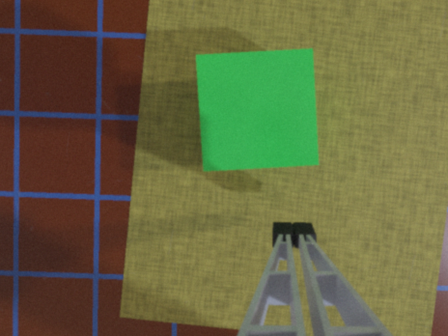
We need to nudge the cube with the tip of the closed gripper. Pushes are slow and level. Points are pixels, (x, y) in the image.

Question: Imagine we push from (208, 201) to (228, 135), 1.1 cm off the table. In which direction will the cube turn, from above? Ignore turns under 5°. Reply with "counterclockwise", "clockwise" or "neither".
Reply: clockwise
